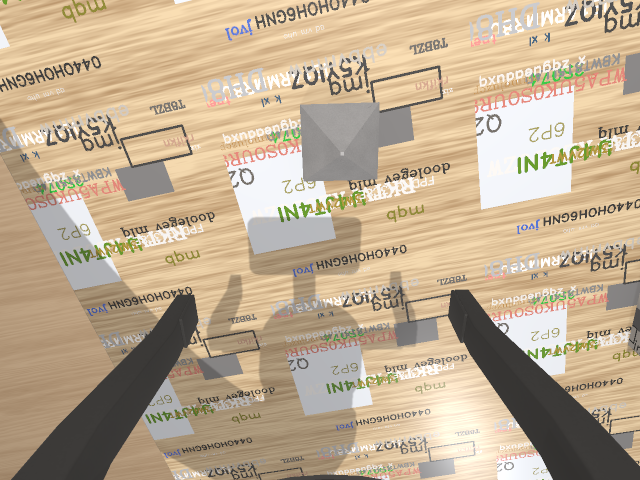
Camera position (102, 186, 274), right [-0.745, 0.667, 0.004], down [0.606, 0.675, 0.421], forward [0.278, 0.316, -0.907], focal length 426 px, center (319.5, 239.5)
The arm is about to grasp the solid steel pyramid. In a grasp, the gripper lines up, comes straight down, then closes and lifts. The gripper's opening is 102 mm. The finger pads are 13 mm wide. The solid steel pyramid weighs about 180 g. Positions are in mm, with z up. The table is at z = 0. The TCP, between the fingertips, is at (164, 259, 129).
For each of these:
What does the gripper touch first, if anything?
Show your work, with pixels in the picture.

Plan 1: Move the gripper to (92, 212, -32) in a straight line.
Path of the gripper's tip: (322, 305) to (355, 64)
Height above the table: 129 mm to -32 mm
After 147 mm, a finger hits the table at (266, 86).
Answer: The table
